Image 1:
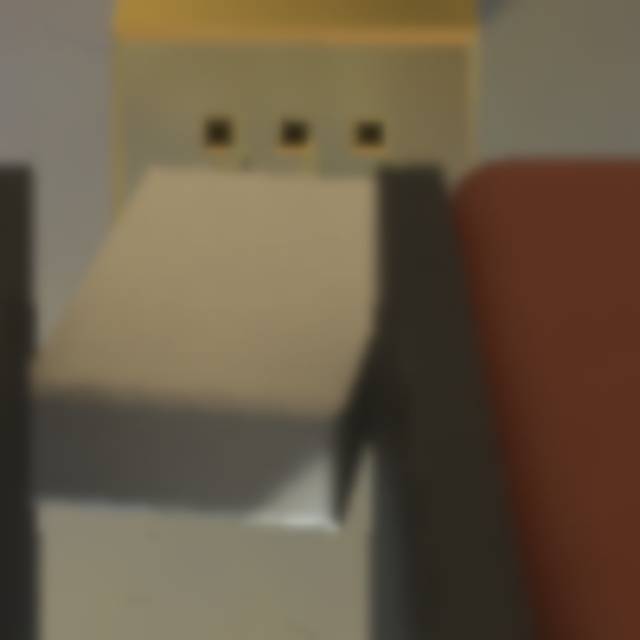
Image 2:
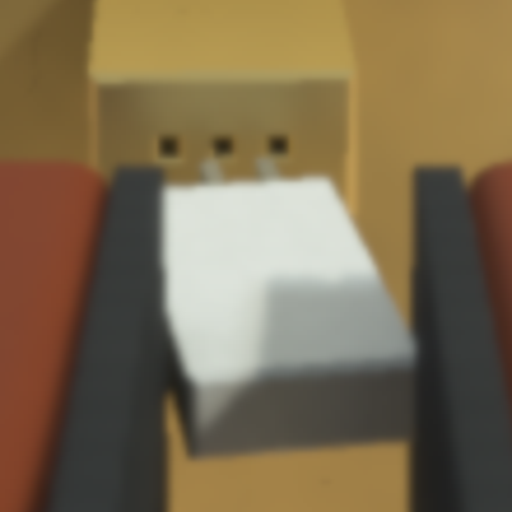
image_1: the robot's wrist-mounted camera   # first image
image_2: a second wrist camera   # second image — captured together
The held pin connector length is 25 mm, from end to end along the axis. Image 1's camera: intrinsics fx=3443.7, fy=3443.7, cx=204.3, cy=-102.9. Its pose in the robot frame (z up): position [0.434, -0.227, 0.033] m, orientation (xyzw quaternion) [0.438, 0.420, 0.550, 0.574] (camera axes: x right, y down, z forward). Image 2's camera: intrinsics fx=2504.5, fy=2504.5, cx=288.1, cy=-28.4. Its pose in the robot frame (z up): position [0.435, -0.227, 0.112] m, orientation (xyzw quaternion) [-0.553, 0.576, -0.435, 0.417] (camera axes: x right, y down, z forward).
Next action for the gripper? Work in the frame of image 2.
Tilt the held pin connector's rear end 7.7° left, pivoting on its leading end. Move the held pin connector 0.7 mm right. Then guide it straight in.
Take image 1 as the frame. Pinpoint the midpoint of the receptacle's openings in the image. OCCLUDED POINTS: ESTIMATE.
(294, 135)
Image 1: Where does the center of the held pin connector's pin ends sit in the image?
(315, 163)
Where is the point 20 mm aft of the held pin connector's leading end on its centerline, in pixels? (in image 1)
(210, 392)
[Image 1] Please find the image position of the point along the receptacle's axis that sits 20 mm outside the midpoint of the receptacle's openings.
(282, 367)
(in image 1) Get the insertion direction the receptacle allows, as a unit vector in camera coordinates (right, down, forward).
[0.04, -0.26, 0.96]
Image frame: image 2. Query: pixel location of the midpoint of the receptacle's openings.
(223, 148)
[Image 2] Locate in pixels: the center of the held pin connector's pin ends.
(208, 169)
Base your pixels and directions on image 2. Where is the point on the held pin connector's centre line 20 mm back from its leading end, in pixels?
(284, 357)
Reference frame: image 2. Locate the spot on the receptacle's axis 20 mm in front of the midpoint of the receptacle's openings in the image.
(231, 322)
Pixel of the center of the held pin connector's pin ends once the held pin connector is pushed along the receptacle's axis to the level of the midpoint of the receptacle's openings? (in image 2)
(207, 148)
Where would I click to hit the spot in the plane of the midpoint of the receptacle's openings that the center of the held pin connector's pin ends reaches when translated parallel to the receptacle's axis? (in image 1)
(316, 135)
